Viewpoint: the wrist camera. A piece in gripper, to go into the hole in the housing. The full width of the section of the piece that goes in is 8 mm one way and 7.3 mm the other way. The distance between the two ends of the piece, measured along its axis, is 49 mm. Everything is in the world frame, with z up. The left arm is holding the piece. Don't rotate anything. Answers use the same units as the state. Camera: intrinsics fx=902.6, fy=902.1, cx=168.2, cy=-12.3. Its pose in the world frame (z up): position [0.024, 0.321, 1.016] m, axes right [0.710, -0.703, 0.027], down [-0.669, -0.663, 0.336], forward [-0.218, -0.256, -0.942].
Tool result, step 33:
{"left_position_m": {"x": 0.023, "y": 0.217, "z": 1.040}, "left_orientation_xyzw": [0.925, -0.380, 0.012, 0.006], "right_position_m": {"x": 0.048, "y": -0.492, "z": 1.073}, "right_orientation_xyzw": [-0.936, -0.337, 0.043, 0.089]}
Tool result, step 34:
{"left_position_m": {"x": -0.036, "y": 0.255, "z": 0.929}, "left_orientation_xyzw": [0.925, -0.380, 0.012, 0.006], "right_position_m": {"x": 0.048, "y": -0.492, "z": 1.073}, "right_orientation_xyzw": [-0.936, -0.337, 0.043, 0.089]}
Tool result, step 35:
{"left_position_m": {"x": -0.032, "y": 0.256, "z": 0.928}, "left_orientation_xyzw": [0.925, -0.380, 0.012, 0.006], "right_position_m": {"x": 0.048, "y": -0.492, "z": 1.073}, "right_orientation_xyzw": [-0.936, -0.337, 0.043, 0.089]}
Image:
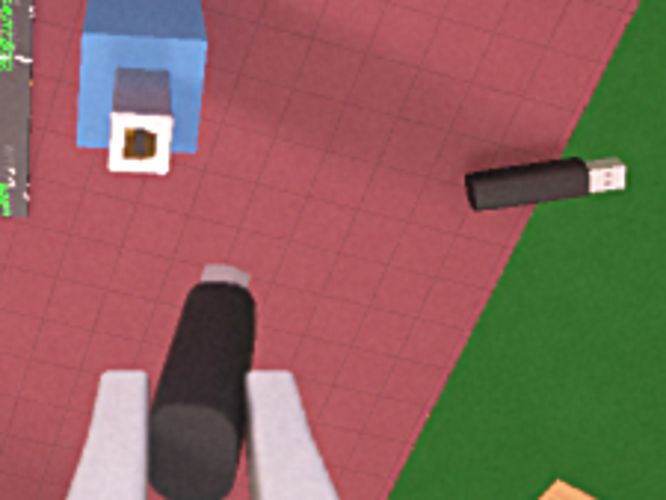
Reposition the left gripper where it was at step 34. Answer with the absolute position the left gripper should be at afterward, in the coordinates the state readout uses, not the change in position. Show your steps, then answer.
Now at {"x": -0.032, "y": 0.256, "z": 0.928}
Move by {"x": -0.004, "y": -0.001, "z": 0.001}
x: -0.032 - 0.004 = -0.036
y: 0.256 - 0.001 = 0.255
z: 0.928 + 0.001 = 0.929
Answer: {"x": -0.036, "y": 0.255, "z": 0.929}

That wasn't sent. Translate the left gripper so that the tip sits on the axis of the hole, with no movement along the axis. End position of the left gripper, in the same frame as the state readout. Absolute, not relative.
{"x": -0.042, "y": 0.266, "z": 0.928}

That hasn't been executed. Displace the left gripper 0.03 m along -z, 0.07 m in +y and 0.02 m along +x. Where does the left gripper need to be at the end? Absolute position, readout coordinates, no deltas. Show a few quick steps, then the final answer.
Now at {"x": -0.032, "y": 0.256, "z": 0.928}
Move by {"x": 0.020, "y": 0.070, "z": -0.030}
x: -0.032 + 0.020 = -0.012
y: 0.256 + 0.070 = 0.326
z: 0.928 - 0.030 = 0.898
Answer: {"x": -0.012, "y": 0.326, "z": 0.898}
